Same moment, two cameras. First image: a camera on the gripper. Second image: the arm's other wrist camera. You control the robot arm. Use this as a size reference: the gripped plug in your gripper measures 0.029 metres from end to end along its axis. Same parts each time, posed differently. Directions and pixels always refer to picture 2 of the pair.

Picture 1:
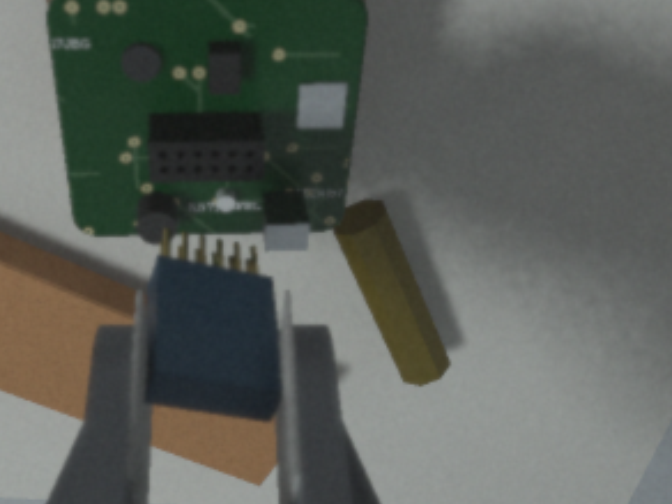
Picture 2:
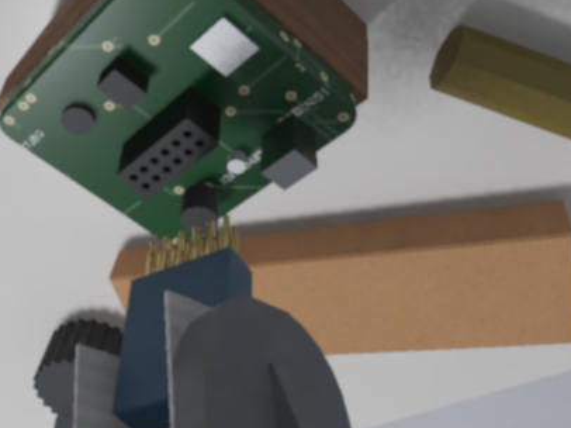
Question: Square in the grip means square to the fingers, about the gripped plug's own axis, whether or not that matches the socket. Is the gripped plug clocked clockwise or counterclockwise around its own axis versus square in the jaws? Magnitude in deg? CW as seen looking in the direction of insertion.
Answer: clockwise, 16.0°

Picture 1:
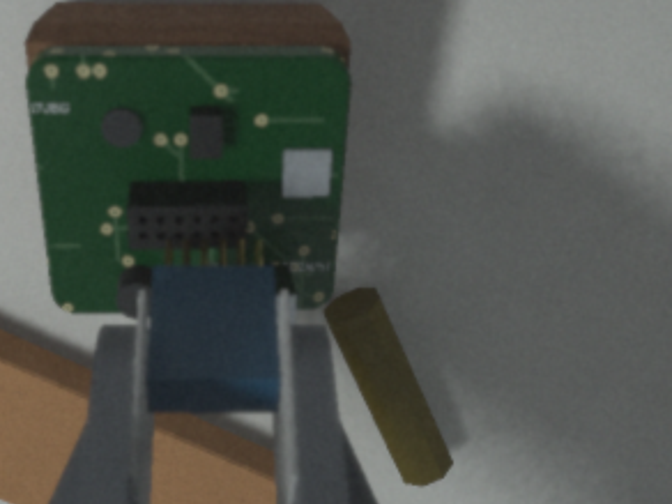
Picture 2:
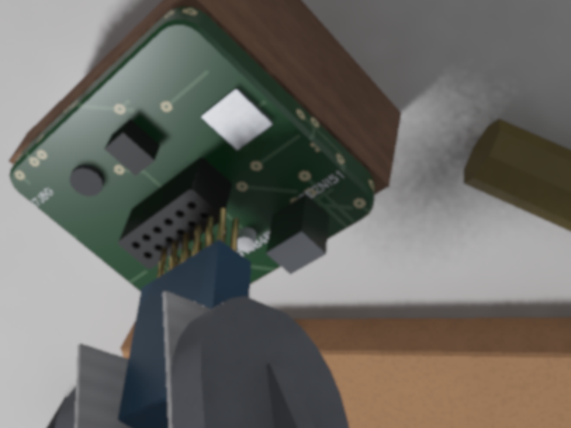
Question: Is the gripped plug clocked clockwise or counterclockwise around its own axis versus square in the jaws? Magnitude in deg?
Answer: 0.0°

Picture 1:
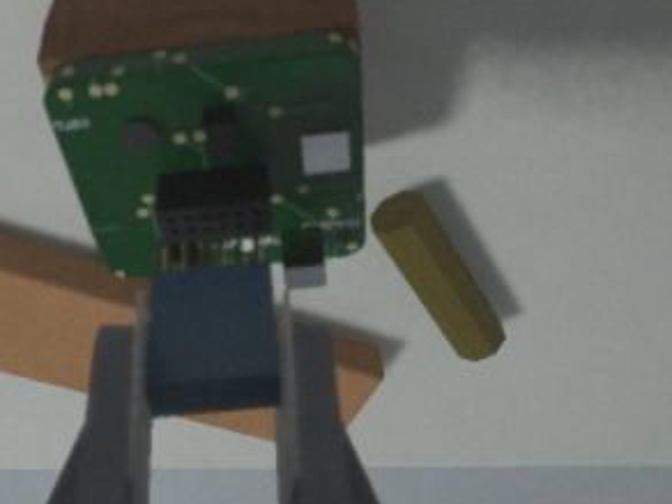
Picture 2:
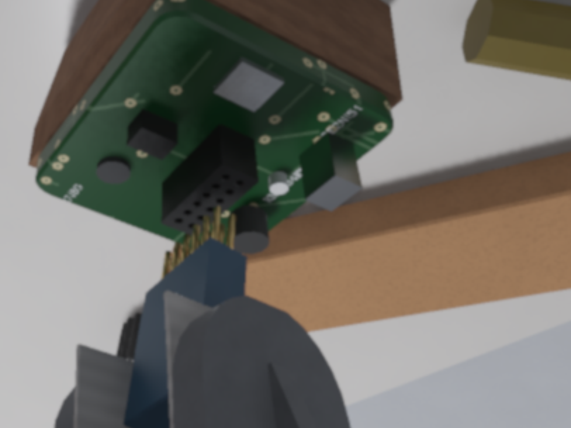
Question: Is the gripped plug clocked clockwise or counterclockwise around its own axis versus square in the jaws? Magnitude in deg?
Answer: counterclockwise, 7.7°

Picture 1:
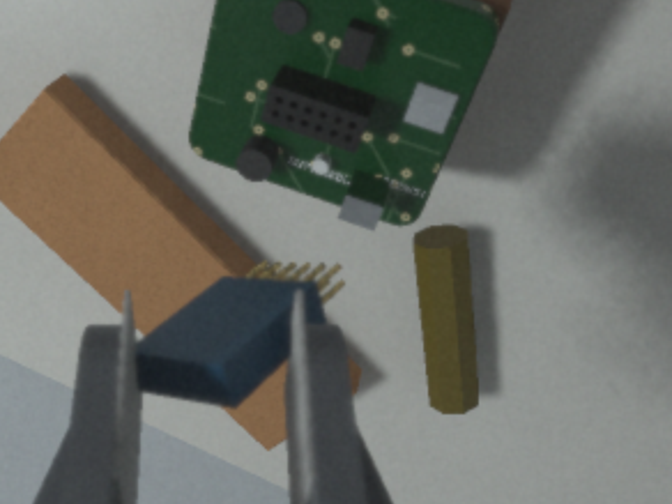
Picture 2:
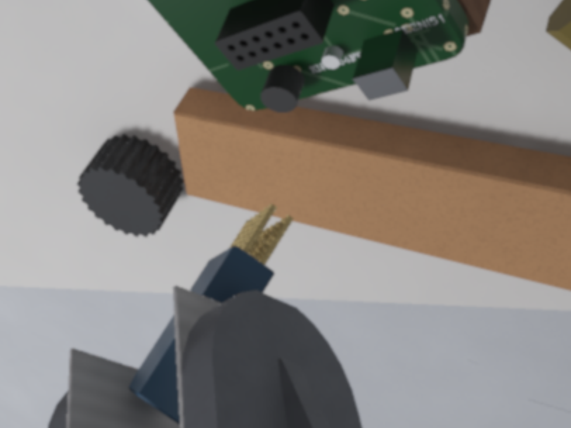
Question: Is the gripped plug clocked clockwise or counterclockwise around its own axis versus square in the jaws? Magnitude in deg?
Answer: counterclockwise, 20.2°

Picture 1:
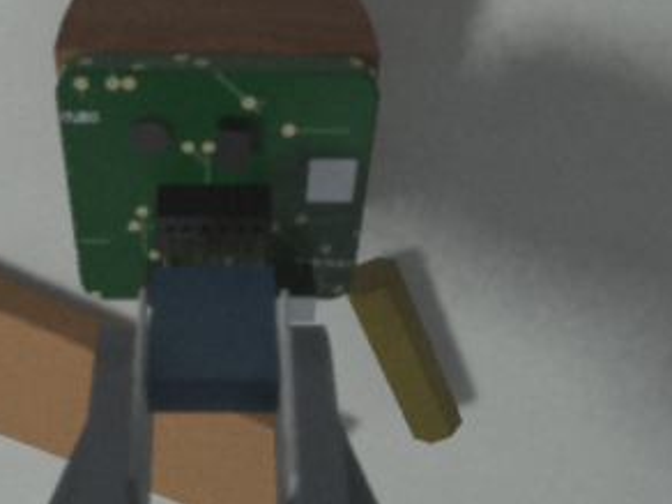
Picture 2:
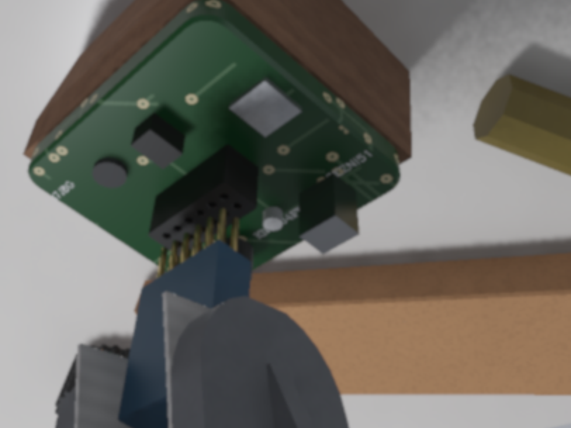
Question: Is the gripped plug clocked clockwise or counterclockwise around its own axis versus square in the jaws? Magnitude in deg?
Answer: 0.0°

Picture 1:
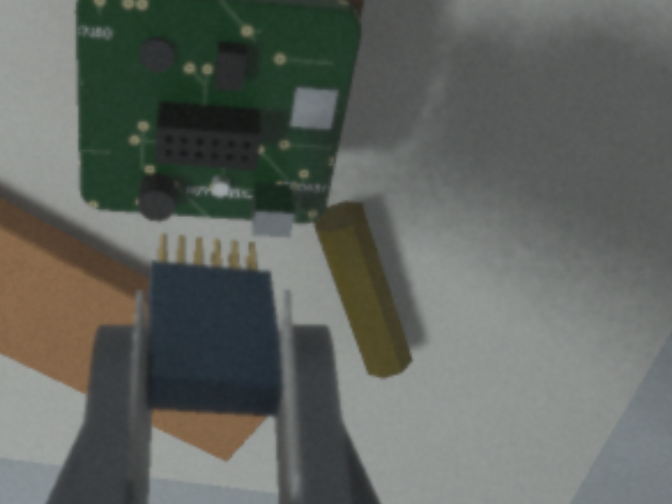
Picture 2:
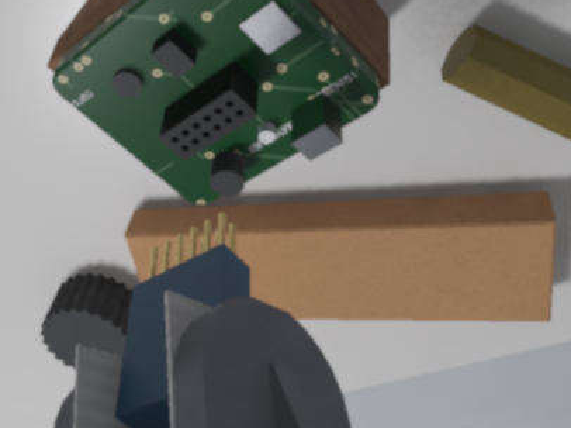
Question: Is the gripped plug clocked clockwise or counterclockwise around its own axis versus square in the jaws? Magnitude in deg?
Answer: clockwise, 8.7°
